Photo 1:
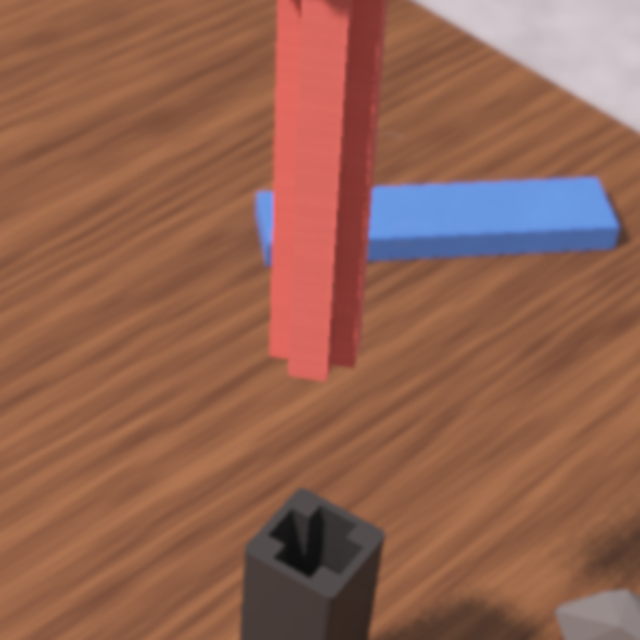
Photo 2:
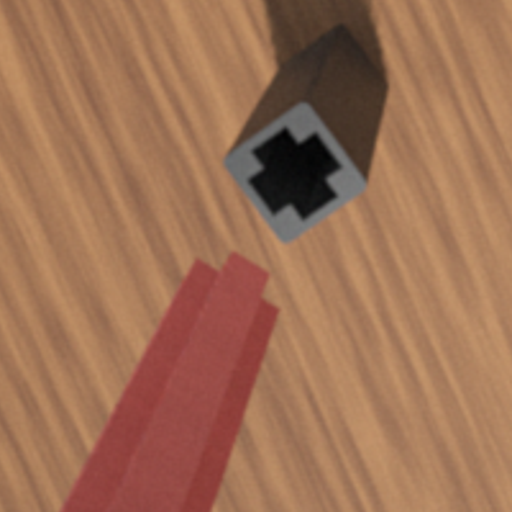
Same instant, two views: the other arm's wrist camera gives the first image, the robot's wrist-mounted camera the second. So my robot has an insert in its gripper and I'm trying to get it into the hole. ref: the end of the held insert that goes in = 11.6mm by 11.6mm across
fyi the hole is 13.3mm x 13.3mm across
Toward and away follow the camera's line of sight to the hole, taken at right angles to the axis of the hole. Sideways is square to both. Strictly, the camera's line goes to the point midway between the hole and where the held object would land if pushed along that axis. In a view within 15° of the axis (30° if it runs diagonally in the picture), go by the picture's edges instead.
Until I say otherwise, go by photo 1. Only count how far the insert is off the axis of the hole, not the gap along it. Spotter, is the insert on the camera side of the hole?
No
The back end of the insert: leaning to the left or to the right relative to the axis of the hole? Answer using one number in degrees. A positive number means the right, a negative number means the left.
-1.9
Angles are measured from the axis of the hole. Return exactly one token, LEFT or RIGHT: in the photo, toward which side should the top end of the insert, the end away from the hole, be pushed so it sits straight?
RIGHT
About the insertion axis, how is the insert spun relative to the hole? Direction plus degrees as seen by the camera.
CCW 22.4°
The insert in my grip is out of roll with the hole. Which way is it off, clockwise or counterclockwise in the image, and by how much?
Counterclockwise, by 22.4°.
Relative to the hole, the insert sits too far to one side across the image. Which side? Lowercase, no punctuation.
left
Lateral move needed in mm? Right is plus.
2.9 mm
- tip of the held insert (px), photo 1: (315, 349)
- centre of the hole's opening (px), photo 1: (315, 541)
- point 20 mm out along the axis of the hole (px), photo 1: (325, 452)
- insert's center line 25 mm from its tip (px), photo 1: (322, 204)
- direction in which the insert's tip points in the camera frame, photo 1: [-0.02, 0.69, 0.72]
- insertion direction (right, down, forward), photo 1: [-0.05, 0.69, 0.72]
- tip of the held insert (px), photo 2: (227, 300)
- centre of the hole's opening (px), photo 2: (294, 173)
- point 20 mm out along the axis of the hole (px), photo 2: (273, 224)
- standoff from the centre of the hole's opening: 38.8 mm
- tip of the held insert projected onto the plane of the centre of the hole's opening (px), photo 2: (277, 185)
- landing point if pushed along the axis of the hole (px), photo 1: (297, 531)
